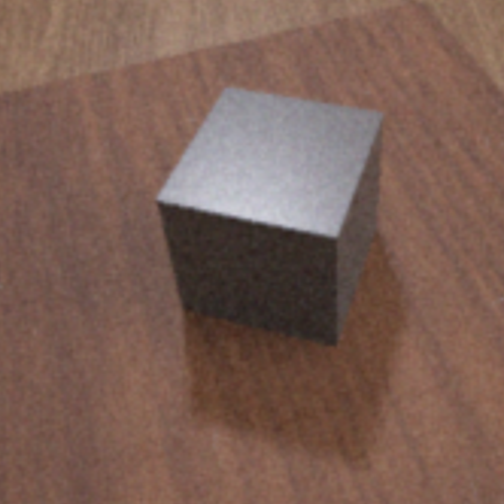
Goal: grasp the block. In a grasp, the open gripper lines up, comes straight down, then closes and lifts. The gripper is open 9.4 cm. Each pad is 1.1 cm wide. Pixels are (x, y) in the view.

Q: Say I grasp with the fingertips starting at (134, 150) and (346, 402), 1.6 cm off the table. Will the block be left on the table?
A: Yes.
